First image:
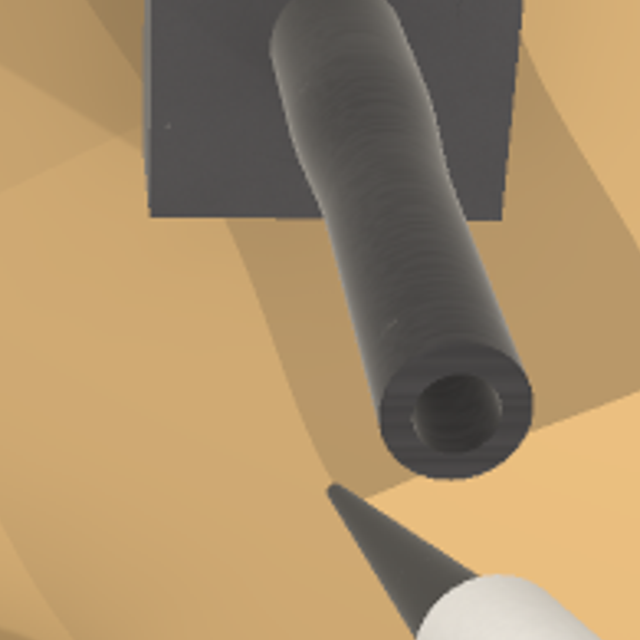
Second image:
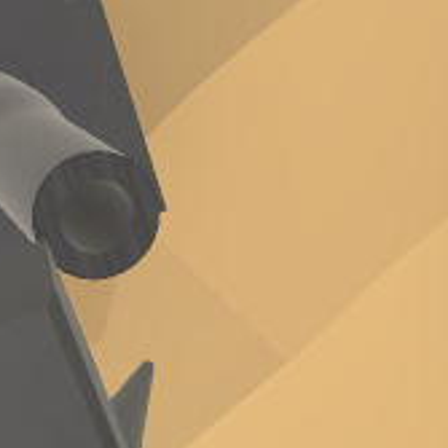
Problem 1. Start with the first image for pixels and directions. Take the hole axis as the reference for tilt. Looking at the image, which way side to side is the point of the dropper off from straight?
Left
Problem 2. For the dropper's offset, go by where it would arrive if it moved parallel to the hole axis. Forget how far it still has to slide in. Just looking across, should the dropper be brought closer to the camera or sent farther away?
farther away
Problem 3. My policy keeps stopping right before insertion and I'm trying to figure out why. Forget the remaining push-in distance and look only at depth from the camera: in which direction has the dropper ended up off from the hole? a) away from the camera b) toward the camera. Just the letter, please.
b
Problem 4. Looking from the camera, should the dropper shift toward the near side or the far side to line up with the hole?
Far side
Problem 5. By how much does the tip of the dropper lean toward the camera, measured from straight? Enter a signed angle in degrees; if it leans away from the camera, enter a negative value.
-15°
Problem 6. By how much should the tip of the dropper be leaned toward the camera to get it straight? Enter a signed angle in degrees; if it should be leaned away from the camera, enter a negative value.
15°
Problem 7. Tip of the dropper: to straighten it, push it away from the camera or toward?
Toward
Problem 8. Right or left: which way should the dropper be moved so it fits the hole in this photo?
right
